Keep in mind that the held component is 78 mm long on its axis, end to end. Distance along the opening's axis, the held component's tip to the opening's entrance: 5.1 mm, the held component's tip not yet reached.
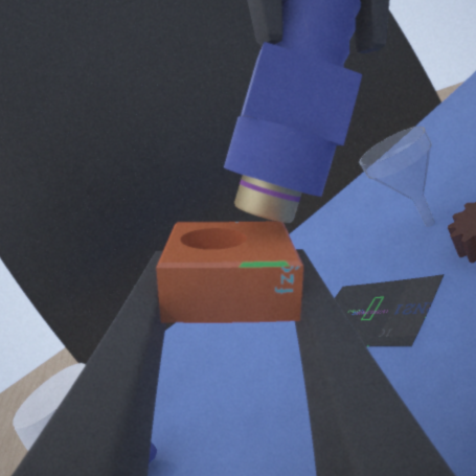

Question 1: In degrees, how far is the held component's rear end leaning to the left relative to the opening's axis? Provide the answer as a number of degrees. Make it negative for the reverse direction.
-17

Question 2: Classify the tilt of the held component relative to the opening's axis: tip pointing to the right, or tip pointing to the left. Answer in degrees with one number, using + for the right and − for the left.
-17

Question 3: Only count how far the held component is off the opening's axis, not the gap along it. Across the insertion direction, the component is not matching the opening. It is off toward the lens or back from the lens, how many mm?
Back from the lens, 7.2 mm.

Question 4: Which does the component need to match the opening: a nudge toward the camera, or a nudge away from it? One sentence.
It needs a nudge toward the camera.

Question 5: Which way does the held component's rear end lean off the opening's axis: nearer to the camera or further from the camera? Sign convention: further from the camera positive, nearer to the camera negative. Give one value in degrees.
6

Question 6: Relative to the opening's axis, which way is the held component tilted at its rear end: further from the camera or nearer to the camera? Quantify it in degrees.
further, 6 deg
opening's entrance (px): [213, 238]
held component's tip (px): [263, 213]
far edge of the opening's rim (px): [215, 228]
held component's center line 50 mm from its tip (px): [310, 49]
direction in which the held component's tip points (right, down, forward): [-0.27, 0.95, 0.12]
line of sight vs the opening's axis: 71 deg
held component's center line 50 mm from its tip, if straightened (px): [262, 37]
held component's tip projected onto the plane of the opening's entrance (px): [263, 229]
